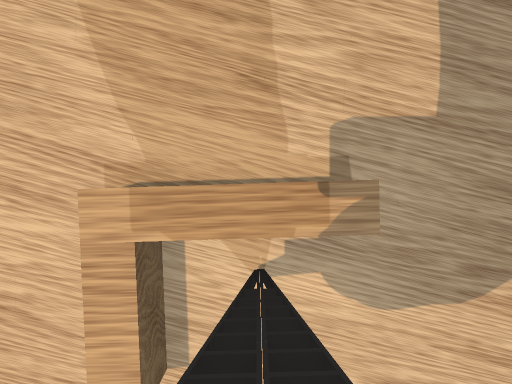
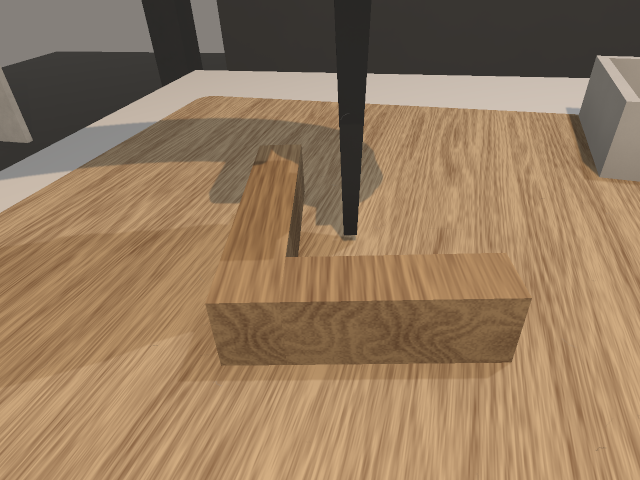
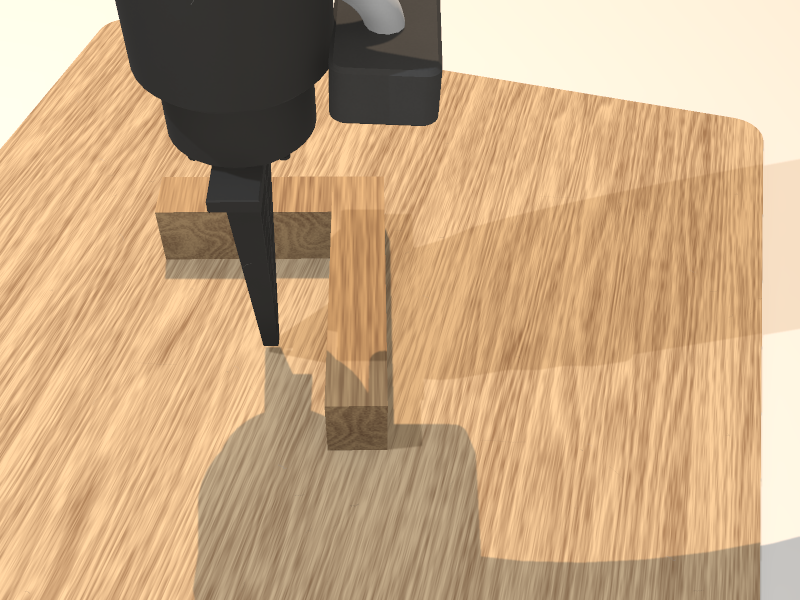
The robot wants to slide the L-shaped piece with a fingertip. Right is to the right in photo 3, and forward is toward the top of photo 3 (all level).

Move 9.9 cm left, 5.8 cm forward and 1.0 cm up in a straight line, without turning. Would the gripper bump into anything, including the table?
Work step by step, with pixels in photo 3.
Path of the gripper's tip: [271, 341] to [86, 239]
Height above the table: 0.5 cm to 1.5 cm
Nothing is in the way.
Answer: No
